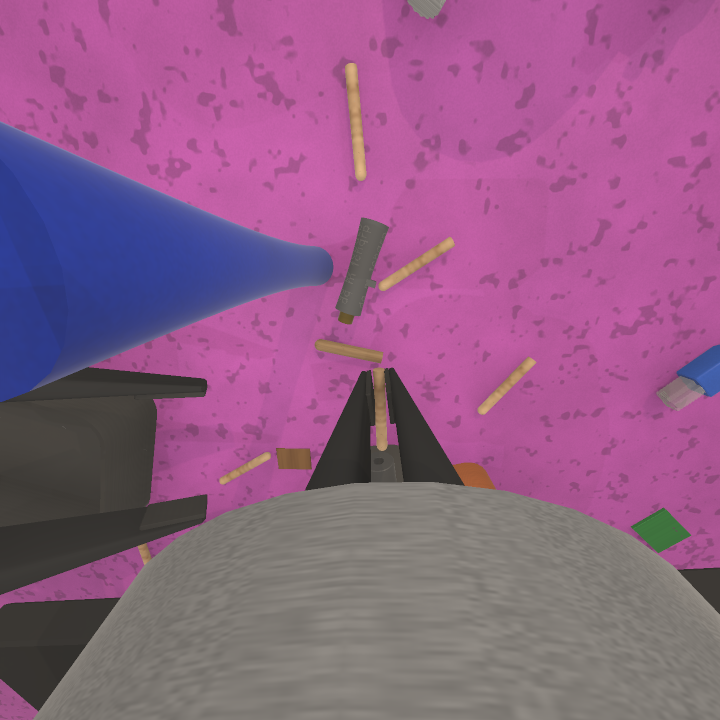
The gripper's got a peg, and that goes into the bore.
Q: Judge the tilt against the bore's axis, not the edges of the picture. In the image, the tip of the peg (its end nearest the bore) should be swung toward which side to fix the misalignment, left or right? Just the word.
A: right
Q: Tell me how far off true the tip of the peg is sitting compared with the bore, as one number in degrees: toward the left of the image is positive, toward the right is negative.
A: 5°
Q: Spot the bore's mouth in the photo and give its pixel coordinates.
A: (378, 460)
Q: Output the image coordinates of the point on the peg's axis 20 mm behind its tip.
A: (380, 414)
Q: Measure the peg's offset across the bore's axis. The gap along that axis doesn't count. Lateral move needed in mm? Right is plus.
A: -2.6 mm
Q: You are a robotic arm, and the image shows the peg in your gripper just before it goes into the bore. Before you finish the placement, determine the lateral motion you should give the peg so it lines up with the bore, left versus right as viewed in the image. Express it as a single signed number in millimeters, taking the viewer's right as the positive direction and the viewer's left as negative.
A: -2.6 mm
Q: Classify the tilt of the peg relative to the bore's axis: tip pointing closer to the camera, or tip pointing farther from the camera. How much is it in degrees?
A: 0 degrees
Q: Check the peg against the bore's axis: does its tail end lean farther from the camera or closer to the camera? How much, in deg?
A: 0 degrees
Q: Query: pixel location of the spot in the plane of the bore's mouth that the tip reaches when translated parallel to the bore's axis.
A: (384, 463)
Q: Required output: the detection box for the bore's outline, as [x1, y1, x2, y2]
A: [373, 457, 383, 464]
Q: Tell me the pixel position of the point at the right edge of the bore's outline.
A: (383, 460)
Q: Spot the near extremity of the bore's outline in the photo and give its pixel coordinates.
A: (379, 464)
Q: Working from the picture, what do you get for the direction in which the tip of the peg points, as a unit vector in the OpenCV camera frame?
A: [0.06, 0.95, 0.31]
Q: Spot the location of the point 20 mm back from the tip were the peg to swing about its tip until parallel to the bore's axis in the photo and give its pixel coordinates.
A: (377, 414)
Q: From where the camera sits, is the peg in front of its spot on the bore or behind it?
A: in front
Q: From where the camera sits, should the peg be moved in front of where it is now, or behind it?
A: behind
